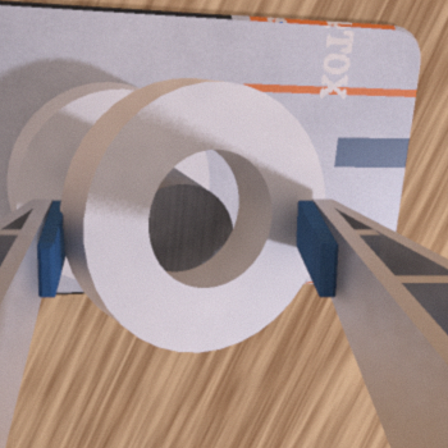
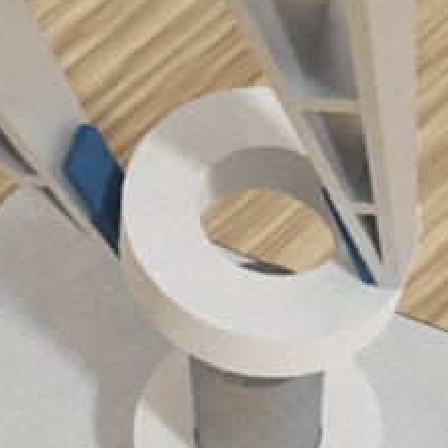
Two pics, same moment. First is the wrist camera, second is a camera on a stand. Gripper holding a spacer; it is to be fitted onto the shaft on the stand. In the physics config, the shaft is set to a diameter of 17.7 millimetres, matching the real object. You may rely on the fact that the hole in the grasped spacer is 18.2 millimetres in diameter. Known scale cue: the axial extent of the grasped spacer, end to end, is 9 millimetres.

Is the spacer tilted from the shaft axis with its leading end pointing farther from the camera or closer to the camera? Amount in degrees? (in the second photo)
closer, 2°
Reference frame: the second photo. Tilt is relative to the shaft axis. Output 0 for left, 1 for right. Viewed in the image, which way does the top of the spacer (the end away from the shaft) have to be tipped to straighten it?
0
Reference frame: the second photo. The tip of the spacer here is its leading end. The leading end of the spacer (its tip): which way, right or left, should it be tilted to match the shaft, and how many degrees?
Right, 8°
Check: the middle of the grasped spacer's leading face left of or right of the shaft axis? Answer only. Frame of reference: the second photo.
right
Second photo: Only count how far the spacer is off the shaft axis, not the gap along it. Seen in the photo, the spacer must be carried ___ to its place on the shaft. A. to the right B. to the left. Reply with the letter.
B
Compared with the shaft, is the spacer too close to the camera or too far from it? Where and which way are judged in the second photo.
Too far
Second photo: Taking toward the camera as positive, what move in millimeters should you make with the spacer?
7 mm
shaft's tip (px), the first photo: (177, 243)
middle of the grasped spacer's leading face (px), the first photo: (181, 207)
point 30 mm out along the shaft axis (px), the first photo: (269, 323)
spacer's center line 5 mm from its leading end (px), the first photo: (198, 214)
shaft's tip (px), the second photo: (257, 323)
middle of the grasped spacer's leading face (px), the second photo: (263, 251)
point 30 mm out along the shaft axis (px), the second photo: (256, 186)
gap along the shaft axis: 5 mm
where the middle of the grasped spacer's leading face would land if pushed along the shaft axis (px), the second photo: (263, 273)
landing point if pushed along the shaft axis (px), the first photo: (168, 197)
